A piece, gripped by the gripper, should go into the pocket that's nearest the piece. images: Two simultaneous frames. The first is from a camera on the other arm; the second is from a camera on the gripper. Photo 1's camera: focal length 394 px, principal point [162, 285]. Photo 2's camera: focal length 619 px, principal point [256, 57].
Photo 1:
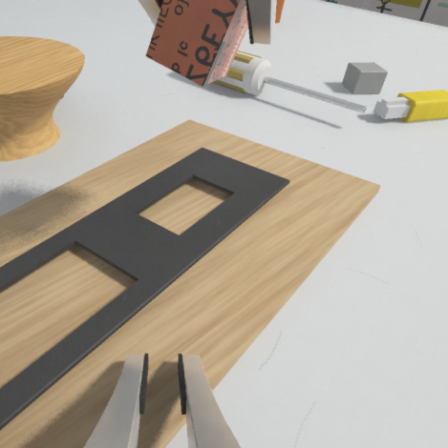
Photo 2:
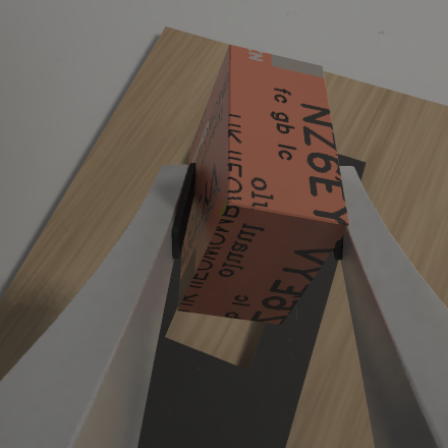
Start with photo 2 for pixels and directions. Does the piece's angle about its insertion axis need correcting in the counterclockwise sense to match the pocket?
No.
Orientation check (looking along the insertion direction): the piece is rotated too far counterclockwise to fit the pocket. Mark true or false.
True
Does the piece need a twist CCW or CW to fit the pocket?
It needs a 19° twist CW.
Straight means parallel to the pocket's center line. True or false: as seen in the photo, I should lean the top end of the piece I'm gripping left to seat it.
True
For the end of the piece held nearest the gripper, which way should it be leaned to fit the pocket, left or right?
left
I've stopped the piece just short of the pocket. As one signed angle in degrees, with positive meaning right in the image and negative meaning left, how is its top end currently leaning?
19°
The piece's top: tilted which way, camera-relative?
Away from the camera.
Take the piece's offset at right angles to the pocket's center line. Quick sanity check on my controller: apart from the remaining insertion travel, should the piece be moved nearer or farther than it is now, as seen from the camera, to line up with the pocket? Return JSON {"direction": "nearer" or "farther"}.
{"direction": "farther"}
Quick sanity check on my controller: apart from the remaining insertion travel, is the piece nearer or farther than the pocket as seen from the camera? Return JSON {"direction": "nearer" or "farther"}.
{"direction": "nearer"}
